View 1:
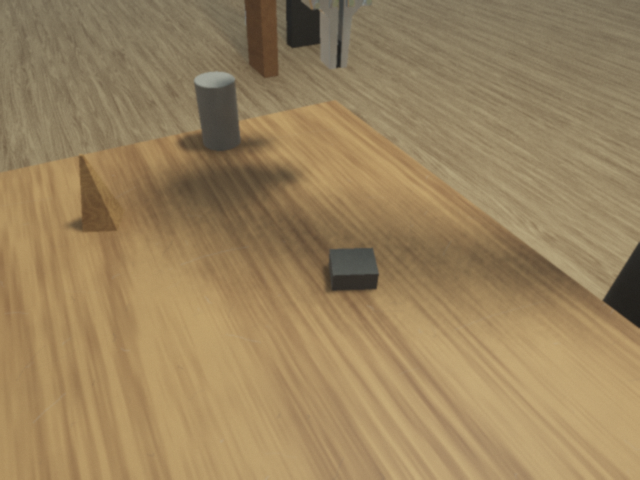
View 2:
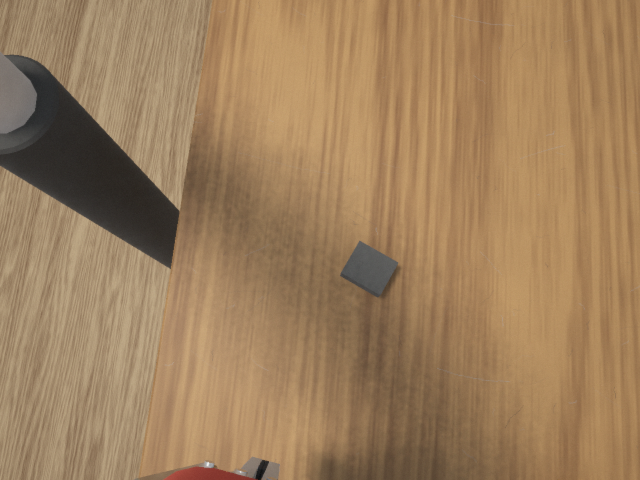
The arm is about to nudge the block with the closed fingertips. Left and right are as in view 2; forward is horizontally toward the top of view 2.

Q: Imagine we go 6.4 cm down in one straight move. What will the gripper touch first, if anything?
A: Nothing
